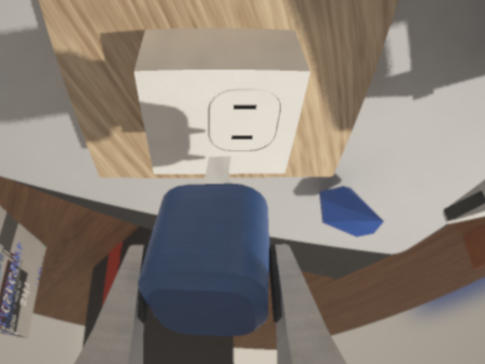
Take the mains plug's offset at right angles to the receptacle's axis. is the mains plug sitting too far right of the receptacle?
no
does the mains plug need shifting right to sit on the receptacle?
yes
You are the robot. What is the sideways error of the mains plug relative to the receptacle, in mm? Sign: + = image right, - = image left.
-7.2 mm
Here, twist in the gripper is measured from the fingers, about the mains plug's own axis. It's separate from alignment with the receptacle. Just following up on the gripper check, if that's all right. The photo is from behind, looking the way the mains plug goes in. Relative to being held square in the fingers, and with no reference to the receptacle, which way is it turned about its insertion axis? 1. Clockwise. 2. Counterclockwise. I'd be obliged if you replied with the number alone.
2
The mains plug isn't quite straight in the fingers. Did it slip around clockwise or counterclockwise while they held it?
It slipped around counterclockwise, 8 degrees.
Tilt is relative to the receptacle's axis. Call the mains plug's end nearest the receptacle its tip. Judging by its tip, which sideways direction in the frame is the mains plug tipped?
Right
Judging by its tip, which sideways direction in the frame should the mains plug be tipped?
Left
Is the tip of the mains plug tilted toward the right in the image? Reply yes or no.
yes
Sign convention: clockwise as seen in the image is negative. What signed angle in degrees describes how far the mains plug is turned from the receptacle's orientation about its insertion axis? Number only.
9
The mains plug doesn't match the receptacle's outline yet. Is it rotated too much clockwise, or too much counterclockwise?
It's rotated too much counterclockwise.
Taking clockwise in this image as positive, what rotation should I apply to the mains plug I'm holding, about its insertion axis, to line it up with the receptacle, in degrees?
+9°
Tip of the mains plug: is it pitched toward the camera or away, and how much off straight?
Away, 12°
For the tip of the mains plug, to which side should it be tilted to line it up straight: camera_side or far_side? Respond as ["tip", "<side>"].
["tip", "camera_side"]
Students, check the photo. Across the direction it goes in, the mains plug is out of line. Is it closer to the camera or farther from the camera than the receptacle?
Farther
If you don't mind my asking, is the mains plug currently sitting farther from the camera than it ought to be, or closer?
farther
